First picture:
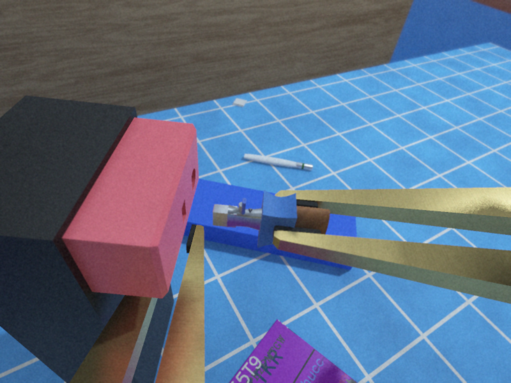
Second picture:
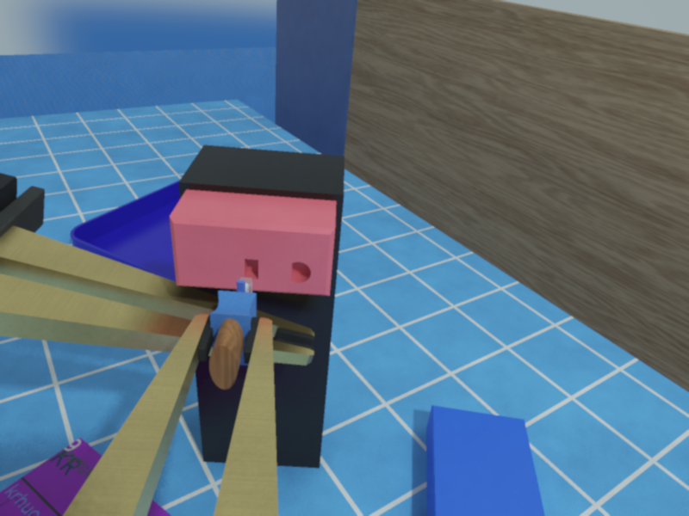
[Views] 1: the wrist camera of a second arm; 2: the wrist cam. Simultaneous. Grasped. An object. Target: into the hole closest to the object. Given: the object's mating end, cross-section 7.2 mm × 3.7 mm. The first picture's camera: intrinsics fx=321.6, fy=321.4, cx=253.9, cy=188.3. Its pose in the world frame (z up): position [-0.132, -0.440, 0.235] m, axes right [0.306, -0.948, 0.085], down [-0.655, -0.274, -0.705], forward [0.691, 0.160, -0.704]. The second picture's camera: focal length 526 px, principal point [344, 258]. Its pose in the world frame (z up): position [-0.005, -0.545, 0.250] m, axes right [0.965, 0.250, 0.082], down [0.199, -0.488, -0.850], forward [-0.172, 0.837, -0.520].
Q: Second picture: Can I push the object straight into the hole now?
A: Yes. It's lined up and straight, so slide it straight in.
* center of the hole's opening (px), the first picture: [184, 211]
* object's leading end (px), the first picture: [213, 214]
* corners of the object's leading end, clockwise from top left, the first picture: [214, 203], [214, 217], [212, 225], [212, 212]
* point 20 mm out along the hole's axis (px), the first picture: [241, 217]
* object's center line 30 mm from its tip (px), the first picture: [298, 223]
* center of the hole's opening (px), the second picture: [251, 269]
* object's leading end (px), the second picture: [246, 286]
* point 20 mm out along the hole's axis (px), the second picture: [241, 303]
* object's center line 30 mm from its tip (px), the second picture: [229, 345]
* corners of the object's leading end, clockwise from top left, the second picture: [240, 276], [252, 277], [252, 295], [241, 294]
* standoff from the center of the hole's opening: 10.3 mm
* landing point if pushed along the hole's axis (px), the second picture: [251, 269]
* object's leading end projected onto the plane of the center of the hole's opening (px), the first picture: [184, 211]
